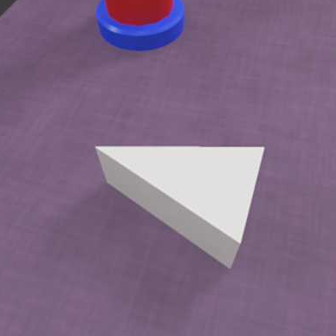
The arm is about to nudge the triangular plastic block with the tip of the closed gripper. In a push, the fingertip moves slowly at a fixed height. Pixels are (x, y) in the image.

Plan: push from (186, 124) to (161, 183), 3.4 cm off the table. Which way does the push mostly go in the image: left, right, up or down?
down

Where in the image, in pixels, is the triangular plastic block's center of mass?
(196, 193)

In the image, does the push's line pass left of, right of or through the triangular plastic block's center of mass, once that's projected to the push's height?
Left of it

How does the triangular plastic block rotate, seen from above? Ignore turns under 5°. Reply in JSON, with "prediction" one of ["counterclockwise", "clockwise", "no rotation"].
{"prediction": "counterclockwise"}
